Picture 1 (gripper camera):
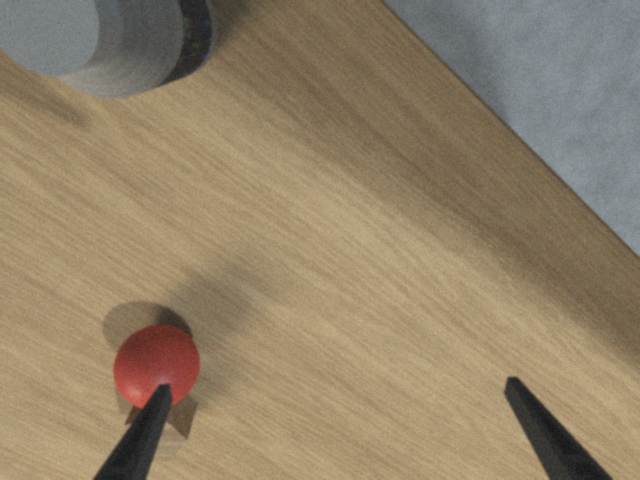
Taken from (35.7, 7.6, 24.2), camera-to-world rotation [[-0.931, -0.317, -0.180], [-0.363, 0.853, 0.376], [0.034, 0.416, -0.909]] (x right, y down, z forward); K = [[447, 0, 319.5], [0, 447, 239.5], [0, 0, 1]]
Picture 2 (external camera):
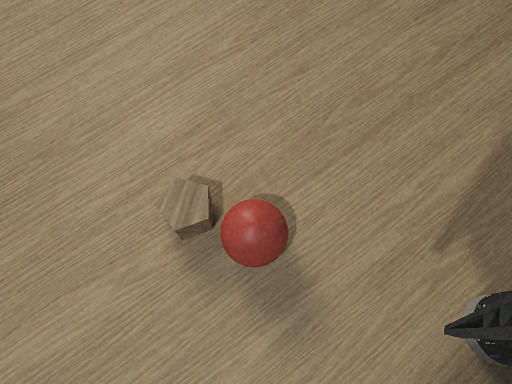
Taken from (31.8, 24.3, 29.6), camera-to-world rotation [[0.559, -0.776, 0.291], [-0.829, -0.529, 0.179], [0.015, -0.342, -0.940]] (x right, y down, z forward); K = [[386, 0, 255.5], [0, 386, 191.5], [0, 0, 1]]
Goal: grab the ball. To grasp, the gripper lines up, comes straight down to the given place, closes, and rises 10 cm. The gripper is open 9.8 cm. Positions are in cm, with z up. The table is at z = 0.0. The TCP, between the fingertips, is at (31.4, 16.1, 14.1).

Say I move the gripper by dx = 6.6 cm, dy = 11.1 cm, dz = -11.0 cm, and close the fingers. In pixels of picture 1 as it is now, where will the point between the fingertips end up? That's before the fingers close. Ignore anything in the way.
(149, 363)

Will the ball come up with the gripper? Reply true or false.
true

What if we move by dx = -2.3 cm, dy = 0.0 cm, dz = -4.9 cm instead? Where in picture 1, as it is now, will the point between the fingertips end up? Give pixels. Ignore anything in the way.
(384, 315)

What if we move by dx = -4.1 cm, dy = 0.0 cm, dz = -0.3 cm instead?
(458, 415)
